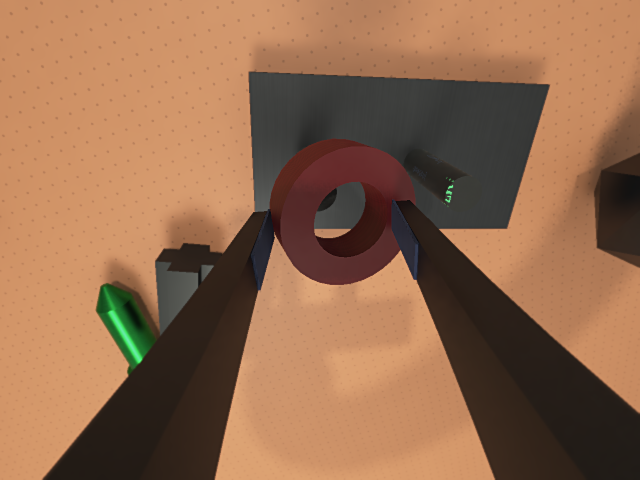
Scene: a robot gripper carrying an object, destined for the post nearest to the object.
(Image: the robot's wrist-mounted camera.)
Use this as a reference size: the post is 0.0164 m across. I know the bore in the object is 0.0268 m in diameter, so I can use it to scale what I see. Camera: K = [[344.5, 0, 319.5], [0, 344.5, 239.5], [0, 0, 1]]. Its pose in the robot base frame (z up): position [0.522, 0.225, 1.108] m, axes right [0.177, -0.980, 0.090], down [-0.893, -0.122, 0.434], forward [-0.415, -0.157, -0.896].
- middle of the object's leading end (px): [333, 205]
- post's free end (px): [317, 193]
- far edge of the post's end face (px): [323, 210]
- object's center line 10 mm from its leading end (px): [343, 213]
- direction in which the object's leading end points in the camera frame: [-0.33, -0.39, 0.86]
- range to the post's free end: 14.5 cm
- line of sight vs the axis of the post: 19 degrees
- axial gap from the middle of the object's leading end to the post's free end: 15 mm
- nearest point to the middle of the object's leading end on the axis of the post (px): [320, 205]
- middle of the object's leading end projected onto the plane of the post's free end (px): [328, 192]
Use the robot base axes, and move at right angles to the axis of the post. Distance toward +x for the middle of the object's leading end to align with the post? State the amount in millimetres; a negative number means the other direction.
-1
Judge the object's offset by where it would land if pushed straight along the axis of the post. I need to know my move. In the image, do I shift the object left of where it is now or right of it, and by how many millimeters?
Left of it, 4 mm
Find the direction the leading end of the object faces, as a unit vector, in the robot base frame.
[-0.07, 0.23, -0.97]
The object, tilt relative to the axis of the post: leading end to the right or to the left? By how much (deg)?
14 degrees left
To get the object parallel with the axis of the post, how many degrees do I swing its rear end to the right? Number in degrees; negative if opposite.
-14
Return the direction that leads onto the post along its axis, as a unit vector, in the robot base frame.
[0.00, 0.00, -1.00]
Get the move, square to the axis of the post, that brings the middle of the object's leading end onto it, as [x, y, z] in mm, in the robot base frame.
[-0.9, 4.6, 0.0]
